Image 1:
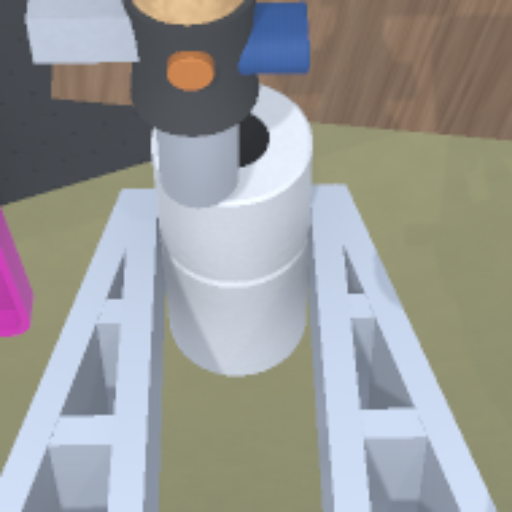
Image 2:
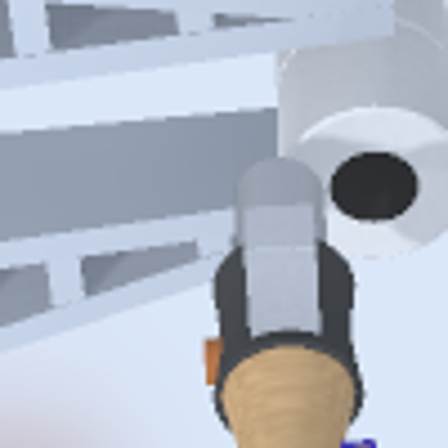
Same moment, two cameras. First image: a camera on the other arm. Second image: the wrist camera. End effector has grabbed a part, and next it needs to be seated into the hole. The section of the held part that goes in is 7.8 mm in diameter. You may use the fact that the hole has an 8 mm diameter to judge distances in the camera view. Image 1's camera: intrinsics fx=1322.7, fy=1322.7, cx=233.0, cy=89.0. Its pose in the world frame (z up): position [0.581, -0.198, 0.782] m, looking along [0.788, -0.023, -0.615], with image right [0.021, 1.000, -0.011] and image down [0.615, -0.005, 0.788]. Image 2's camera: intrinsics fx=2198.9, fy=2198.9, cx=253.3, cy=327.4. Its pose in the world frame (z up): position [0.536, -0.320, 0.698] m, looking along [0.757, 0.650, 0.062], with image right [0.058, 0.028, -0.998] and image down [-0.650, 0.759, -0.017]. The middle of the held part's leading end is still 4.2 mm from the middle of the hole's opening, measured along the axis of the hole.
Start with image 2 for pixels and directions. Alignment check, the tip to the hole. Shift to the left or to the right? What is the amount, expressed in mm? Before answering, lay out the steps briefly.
Tip at (279, 191), hole at (374, 187)
Gap along the axis ≈ 4.2 mm
Pushed straight in, it lands at (278, 163)
Its miss has a component of 94.4 px to the left
Scale that way ≈ 11.25 px/mm
Offset = 94.4 / 11.25 = 8.4 mm
=> right, 8.4 mm
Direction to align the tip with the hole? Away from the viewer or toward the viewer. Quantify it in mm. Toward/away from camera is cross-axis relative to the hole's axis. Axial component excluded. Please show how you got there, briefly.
Image 2: tip at (279, 191), hole at (374, 187)
Image 1: tip at (199, 178), hole at (231, 138)
Let g be the gap along the axis, d the offset away from image 2's camera, and s the offset to the right in image 2
s ≈ -8.4 mm
In image 2 it looks -0.3 mm out along the axis: 0.6 g + 0.8 d + 0.03 s = -0.3
In image 1 it looks -3.3 mm across the axis (right is positive): 1.0 d = -3.3
Solving: g = 4.3 mm, d = -3.3 mm
=> away, 3.3 mm
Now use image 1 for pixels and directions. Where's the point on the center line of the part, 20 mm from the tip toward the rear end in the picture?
(191, 35)
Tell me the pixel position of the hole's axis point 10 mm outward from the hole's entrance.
(229, 74)
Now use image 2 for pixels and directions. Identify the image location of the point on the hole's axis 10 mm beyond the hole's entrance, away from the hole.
(380, 257)
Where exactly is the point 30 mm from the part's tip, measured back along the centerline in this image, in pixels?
(290, 428)
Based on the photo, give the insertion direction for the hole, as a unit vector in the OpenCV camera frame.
[-0.01, -0.65, 0.76]
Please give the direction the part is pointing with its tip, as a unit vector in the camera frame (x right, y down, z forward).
[-0.02, -0.65, 0.76]
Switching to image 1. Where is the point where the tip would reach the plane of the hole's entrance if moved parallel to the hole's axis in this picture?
(201, 203)
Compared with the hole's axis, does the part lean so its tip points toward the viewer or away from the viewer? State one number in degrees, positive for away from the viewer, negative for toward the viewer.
-1
